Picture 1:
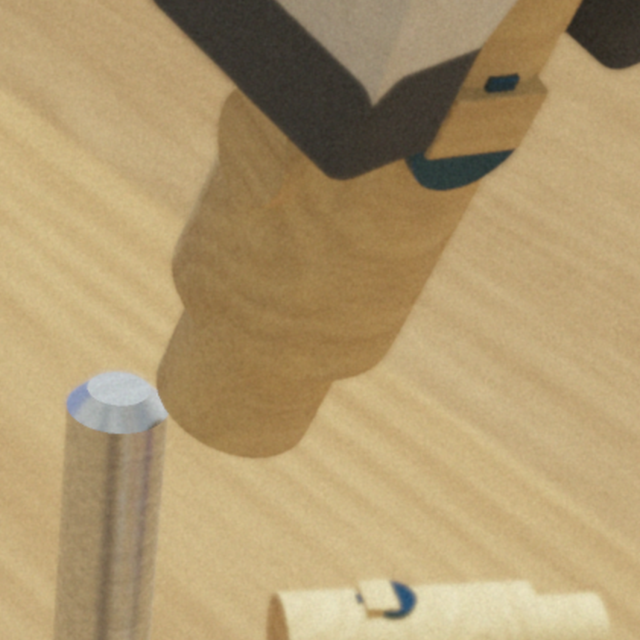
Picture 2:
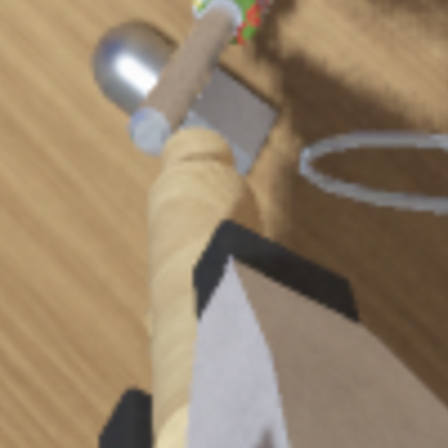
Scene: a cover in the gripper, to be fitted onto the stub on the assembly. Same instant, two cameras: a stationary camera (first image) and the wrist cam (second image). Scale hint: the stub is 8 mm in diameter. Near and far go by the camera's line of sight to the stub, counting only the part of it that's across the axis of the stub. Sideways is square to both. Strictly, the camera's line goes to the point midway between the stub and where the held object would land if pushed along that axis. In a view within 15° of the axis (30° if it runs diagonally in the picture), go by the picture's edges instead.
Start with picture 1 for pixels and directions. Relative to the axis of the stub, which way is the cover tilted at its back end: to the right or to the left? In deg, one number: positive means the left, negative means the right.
-15

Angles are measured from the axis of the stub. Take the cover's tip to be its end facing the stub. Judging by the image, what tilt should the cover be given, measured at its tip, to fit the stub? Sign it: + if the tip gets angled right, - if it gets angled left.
15°

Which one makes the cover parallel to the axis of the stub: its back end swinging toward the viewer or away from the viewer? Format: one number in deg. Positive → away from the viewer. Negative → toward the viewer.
13

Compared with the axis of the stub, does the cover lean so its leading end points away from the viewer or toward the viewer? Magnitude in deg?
13° away

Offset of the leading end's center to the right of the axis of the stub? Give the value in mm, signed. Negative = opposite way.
8.7

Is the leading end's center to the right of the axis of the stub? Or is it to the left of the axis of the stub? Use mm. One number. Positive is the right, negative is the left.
8.7

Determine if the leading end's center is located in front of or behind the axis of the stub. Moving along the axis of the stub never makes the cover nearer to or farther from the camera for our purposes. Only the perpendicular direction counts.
In front

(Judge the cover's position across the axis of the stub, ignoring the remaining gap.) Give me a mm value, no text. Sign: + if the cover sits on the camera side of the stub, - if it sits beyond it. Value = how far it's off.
3.7
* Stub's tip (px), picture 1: (118, 388)
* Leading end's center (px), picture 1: (231, 398)
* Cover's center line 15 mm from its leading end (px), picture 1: (299, 262)
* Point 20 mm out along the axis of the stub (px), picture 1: (135, 160)
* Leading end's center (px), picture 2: (197, 160)
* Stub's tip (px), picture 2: (147, 136)
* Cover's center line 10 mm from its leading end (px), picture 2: (201, 202)
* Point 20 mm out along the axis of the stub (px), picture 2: (110, 195)
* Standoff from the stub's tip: 2.3 mm
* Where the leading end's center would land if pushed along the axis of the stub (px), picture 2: (200, 154)
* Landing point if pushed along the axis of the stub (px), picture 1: (229, 423)
